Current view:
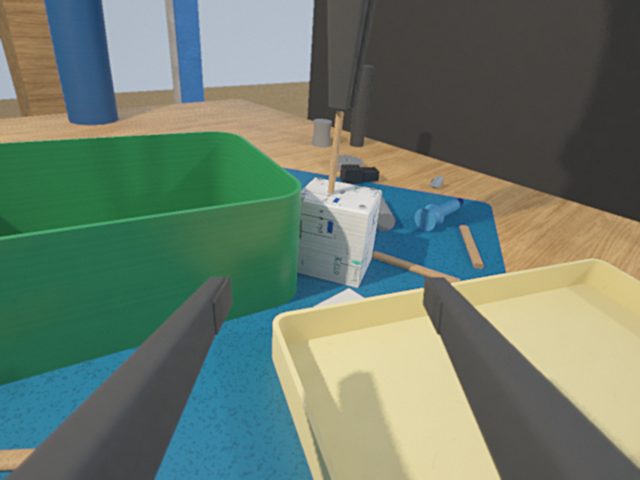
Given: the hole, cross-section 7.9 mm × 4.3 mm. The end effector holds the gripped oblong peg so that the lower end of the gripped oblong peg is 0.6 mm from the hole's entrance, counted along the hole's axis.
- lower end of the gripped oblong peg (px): (330, 192)
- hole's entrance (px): (341, 192)
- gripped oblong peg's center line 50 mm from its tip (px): (339, 115)
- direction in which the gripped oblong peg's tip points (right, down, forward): [-0.11, 0.92, 0.37]
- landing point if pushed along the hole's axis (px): (330, 193)
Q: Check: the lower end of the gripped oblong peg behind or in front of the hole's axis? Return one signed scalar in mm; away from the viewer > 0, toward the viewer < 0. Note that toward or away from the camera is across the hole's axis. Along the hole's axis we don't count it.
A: -4.2
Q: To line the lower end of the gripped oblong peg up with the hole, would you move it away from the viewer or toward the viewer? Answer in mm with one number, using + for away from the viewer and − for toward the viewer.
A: 4.2
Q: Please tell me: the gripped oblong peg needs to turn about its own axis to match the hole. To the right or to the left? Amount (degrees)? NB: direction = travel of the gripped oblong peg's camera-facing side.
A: Unclear from this view: probably between 37° left and 4° right. A closer look or another angle would help.
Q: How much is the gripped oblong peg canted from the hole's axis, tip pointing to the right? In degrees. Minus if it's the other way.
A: -1
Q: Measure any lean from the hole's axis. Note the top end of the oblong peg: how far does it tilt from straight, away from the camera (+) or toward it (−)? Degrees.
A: 7°
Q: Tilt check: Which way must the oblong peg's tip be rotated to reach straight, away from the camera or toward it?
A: The tip must be rotated 7° away from the camera.
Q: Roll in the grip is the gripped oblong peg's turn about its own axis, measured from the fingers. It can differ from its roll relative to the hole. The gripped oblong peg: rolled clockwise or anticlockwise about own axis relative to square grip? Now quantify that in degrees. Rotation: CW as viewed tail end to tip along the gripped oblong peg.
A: Unclear from this view: somewhere between 7° clockwise and 35° anticlockwise. I'd look again from closer, or from another side.
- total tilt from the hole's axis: 7°
